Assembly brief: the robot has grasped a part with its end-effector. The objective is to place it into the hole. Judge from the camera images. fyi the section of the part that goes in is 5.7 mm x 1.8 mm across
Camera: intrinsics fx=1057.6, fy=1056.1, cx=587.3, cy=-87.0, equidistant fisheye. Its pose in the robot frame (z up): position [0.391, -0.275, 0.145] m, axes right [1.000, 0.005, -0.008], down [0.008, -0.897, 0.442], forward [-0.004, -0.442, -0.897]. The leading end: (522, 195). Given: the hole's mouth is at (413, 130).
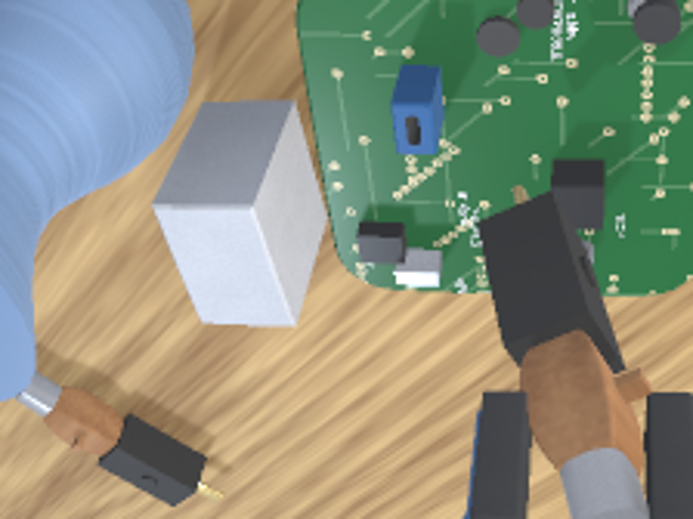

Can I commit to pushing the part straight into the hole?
Not yet. Tilt the part's back end 13° to the left and 3° away from the viewer, pivoting on its leading end. Twist it 22° clockwise, as seen from its back end. Move the part 19 mm to the left and 9 mm toward the viewer. Then push it straight in.
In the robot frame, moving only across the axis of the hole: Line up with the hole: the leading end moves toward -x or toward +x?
-x
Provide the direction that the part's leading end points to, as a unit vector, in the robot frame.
[-0.22, 0.00, -0.97]
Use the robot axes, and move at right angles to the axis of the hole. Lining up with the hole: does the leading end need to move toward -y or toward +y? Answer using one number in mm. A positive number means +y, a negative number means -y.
12
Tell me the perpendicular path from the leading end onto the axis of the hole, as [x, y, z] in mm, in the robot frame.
[-17.4, 12.0, 0.0]
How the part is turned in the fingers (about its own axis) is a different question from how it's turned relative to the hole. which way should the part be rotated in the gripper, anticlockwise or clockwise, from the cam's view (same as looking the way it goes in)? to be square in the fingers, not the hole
clockwise
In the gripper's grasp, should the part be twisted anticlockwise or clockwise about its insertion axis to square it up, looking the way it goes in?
Clockwise
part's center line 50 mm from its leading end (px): (587, 435)
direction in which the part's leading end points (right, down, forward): [-0.22, -0.43, 0.88]
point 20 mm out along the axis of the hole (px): (394, 213)
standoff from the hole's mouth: 2 mm
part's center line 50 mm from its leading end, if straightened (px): (501, 441)
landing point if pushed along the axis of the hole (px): (522, 189)
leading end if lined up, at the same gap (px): (411, 137)
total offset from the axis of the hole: 21 mm
